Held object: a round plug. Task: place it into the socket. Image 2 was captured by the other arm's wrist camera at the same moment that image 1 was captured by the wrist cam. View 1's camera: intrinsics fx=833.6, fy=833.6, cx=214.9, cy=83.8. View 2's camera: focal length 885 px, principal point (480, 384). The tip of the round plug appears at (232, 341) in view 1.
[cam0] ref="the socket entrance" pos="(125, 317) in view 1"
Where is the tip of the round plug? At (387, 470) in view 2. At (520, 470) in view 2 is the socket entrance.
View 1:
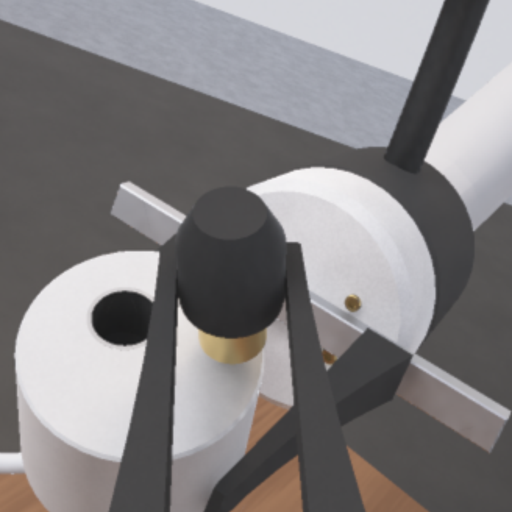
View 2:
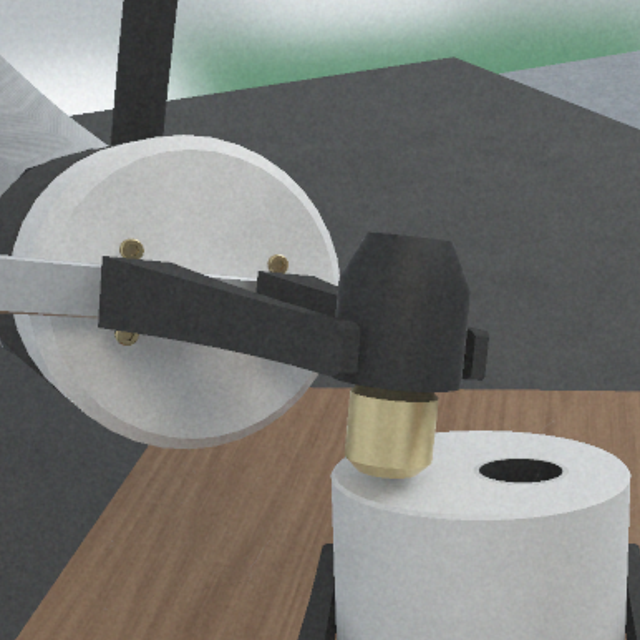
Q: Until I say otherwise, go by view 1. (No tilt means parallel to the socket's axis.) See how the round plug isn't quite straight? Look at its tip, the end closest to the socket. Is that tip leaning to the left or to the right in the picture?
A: Right

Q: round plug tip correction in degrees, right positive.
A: -7

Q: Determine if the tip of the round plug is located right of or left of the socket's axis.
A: Right

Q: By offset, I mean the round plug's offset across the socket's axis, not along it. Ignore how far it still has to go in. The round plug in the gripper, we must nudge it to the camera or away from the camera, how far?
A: Away from the camera, 4 mm.
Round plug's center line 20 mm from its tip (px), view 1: (231, 273)
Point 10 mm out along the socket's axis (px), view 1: (127, 285)
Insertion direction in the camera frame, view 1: [-0.10, 0.80, 0.59]
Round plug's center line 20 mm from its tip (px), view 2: (399, 342)
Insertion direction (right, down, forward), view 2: [0.00, 0.98, 0.19]
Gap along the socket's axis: 2 mm
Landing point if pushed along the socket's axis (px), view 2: (387, 485)
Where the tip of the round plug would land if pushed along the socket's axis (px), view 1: (231, 348)

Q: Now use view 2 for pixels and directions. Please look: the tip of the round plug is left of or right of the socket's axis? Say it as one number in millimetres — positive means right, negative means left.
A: -21

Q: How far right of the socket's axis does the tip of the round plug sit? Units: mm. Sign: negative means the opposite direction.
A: -21
